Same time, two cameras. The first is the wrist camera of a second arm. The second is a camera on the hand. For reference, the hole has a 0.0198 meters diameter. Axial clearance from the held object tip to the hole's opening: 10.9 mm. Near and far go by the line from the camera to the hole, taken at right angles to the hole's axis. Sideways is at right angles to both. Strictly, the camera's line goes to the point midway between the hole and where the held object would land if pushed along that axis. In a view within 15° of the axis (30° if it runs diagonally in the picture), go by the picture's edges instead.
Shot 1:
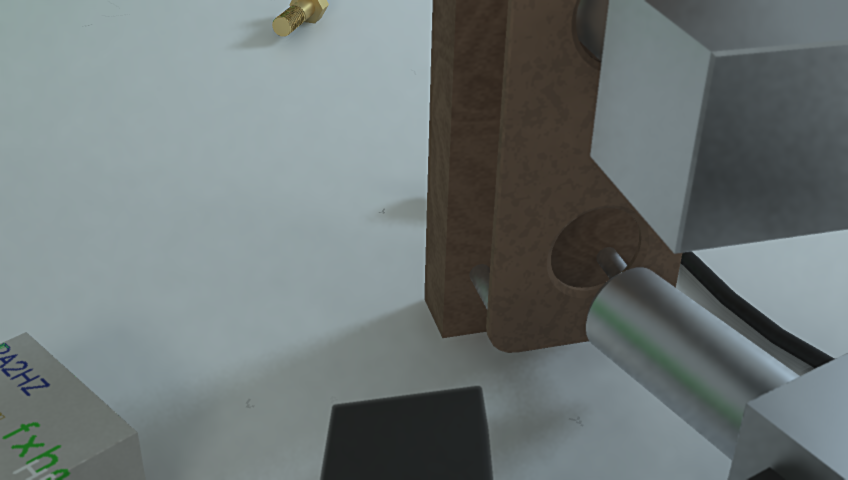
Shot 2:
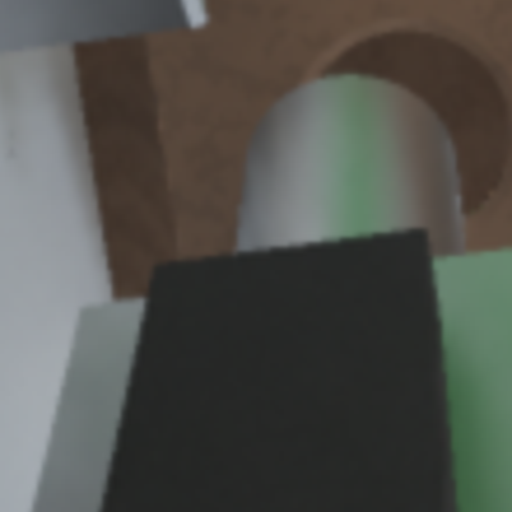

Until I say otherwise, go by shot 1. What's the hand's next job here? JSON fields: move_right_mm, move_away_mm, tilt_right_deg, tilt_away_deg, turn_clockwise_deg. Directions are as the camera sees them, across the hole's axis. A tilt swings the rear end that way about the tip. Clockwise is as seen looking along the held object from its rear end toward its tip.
{"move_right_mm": 3.1, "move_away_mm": -3.8, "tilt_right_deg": -14, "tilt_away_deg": -10, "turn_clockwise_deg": 0}
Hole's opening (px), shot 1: [598, 252]
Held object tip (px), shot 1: [616, 303]
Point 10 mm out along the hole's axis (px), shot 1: [618, 280]
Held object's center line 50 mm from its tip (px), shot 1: [819, 459]
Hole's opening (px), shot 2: [406, 136]
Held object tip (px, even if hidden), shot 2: [350, 160]
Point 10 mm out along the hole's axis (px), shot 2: [405, 155]
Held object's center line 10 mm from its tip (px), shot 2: [350, 215]
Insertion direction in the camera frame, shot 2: [0.04, -0.15, 0.99]
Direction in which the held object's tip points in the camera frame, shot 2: [0.00, -0.43, 0.91]
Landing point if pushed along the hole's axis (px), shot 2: [354, 139]
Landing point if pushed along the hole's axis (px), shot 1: [594, 273]

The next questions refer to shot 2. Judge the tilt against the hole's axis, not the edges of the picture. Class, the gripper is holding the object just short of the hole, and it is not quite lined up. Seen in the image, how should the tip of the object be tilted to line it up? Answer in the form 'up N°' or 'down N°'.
down 17°

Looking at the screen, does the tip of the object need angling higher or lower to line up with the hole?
Lower
